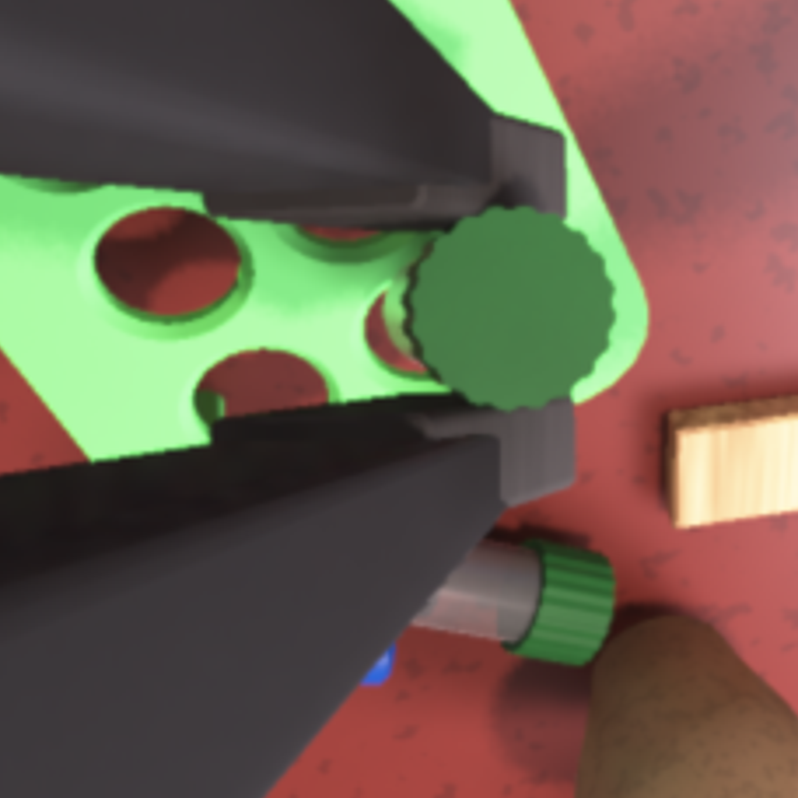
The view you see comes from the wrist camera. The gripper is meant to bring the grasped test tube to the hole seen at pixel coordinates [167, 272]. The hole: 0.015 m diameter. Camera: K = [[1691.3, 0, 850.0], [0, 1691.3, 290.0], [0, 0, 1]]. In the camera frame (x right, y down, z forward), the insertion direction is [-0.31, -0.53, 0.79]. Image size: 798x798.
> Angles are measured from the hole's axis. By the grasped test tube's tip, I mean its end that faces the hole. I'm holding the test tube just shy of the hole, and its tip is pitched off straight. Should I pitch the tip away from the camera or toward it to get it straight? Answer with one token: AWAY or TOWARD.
TOWARD

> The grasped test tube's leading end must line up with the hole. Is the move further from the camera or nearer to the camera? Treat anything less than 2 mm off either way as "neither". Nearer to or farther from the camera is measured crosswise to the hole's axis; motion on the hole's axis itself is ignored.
nearer

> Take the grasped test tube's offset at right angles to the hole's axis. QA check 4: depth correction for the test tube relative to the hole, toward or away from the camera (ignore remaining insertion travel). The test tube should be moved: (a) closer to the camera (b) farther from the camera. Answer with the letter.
a
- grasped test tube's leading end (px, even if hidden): (444, 310)
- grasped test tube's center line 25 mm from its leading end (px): (471, 309)
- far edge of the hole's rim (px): (176, 330)
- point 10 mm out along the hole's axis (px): (166, 324)
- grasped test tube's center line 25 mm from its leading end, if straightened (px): (474, 447)
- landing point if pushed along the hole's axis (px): (439, 286)
